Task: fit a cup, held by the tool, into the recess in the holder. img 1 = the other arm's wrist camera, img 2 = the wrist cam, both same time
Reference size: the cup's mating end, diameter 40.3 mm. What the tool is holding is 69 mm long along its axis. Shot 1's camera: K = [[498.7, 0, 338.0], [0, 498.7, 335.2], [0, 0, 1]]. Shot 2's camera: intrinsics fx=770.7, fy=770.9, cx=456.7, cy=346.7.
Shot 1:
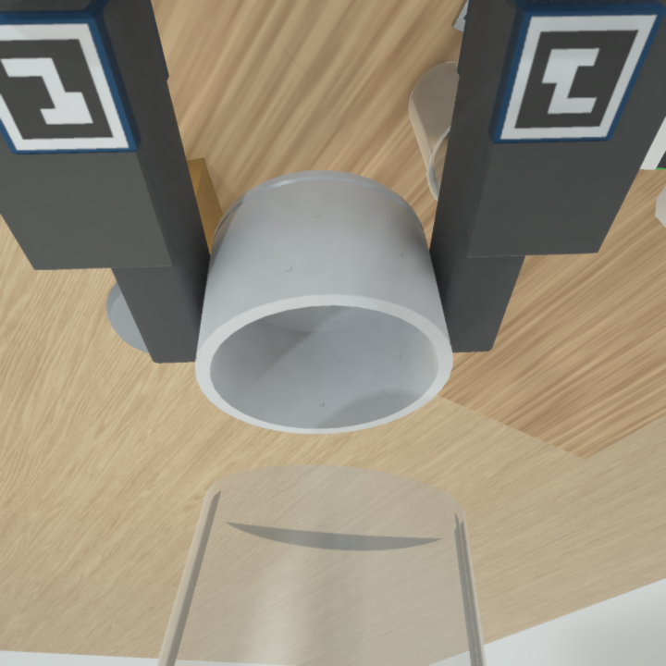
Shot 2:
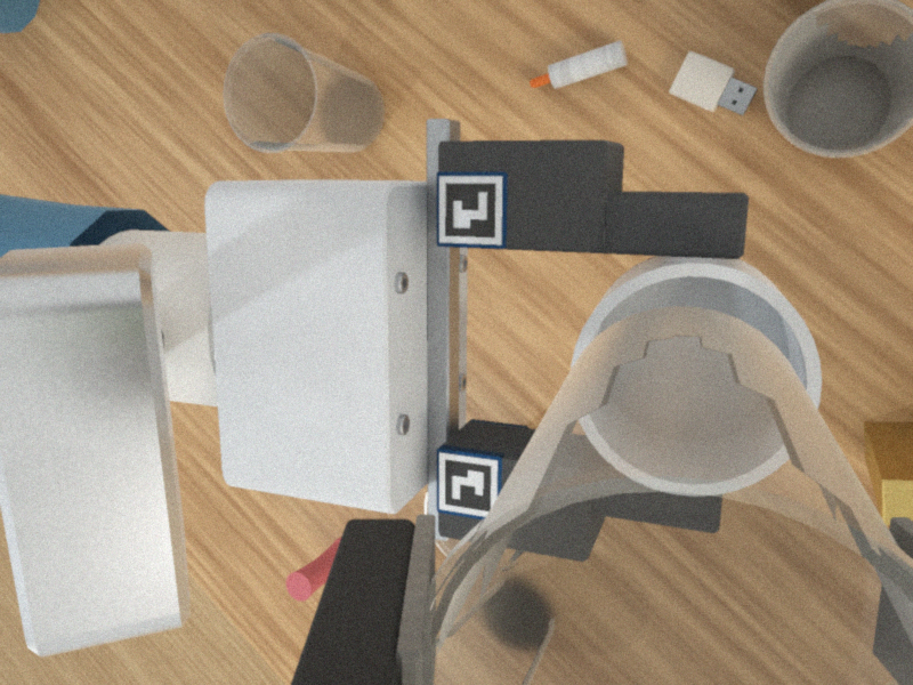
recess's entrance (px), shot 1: [325, 378]
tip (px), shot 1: [334, 513]
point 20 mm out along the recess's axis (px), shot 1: [330, 478]
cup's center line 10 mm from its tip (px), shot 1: [329, 583]
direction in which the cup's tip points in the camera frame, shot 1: [0.07, -0.81, 0.59]
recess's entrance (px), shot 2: [690, 383]
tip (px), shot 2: [678, 418]
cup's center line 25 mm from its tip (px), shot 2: [678, 489]
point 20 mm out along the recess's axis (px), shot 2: [691, 411]
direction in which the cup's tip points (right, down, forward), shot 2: [0.26, -0.32, 0.91]
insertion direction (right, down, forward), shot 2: [0.27, -0.21, 0.94]
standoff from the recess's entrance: 27 mm
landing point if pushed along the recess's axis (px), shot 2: [679, 380]
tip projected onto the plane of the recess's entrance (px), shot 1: [327, 371]
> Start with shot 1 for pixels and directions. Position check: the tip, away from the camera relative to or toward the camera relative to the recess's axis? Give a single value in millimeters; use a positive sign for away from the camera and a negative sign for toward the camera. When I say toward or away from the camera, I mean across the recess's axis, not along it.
-2
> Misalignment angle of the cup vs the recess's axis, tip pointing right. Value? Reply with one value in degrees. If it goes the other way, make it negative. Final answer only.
7
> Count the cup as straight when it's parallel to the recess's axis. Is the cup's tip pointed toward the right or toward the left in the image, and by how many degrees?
Toward the right, 7°
